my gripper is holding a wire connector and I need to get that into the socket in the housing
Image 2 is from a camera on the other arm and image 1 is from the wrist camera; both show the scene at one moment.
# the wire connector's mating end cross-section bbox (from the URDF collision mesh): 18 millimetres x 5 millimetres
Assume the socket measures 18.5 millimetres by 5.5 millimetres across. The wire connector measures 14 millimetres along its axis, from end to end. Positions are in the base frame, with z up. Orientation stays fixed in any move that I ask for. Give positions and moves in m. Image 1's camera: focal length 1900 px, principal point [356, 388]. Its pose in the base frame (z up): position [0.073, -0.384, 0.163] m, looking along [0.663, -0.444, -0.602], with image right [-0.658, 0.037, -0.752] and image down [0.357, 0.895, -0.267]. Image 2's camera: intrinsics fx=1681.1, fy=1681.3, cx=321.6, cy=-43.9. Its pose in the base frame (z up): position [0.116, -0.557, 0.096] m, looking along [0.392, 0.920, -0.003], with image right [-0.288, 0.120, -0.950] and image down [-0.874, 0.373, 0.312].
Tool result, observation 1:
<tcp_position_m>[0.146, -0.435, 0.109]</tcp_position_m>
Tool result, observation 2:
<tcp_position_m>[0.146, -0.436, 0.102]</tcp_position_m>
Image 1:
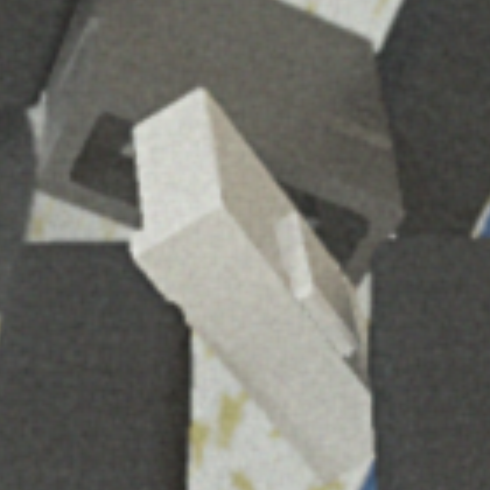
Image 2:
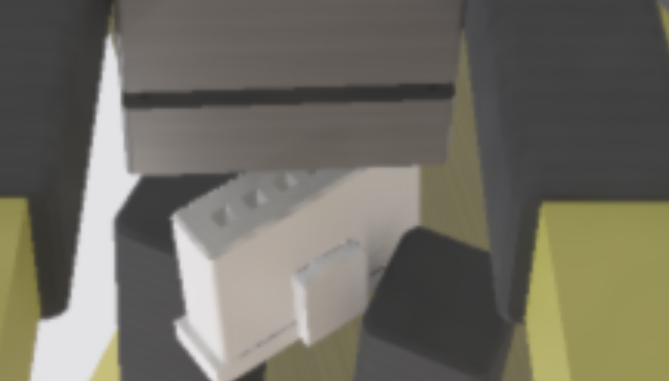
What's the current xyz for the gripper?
[0.146, -0.436, 0.102]

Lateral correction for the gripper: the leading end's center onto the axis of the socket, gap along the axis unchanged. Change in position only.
[0.002, 0.001, 0.001]
